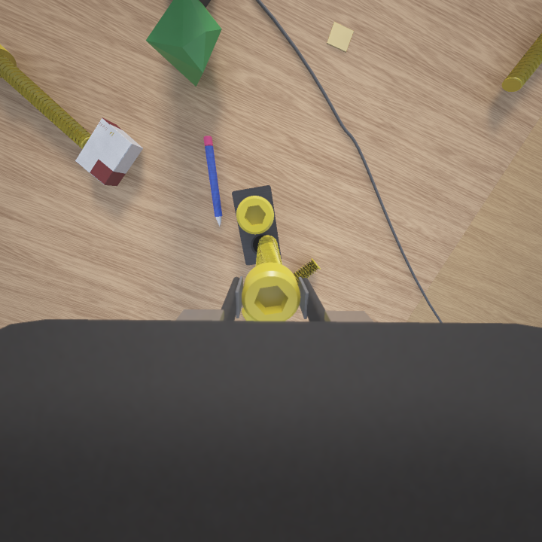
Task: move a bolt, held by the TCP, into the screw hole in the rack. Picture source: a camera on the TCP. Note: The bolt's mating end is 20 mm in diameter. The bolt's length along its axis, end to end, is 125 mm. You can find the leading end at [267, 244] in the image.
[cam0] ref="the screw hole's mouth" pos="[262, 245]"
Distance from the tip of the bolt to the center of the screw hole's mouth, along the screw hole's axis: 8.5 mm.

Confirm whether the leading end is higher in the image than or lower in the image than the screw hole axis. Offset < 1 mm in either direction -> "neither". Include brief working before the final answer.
Leading end at [267, 244], screw hole at [262, 245]
Gap along the axis ≈ 8.5 mm
Pushed straight in, it lands at [267, 243]
Its miss has a component of 2.2 px up in the image
Scale that way ≈ 0.93 px/mm
Offset = 2.2 / 0.93 = 2.4 mm
Answer: higher
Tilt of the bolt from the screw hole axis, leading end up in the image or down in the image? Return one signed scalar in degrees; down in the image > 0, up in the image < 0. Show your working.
Leading end at [267, 244]
50 mm back along its center line: [268, 258]
If it were straight, that would be at [268, 256]
The difference has a component of 2.6 px down in the image
At about 1.19 px/mm, that's 2.6 / 1.19 = 2.2 mm
Its tail end leans asin(2.2 / 50) = 3° that way, so its leading end points up in the image
Answer: -3
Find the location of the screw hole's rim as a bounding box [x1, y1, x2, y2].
[252, 235, 272, 254]
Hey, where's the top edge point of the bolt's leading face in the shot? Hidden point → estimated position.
[267, 235]
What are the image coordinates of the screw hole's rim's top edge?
[262, 235]
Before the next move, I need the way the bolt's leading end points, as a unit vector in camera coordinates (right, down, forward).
[-0.01, -0.34, 0.94]
